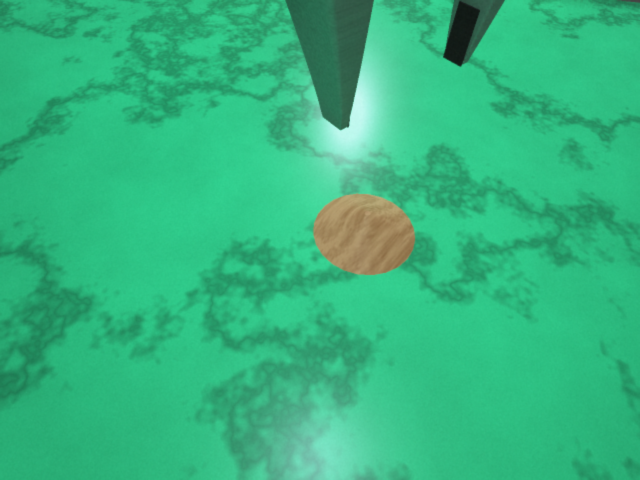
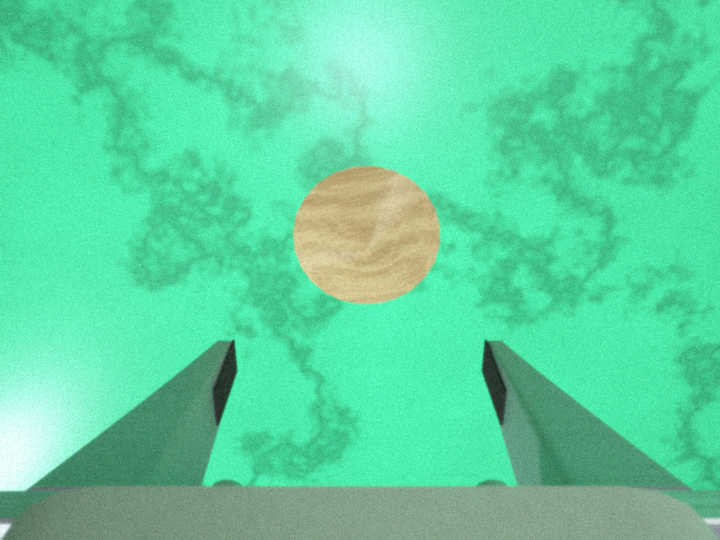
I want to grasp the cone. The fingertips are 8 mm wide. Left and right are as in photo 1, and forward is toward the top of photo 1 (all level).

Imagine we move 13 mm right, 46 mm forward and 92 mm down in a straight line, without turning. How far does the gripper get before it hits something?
About 86 mm
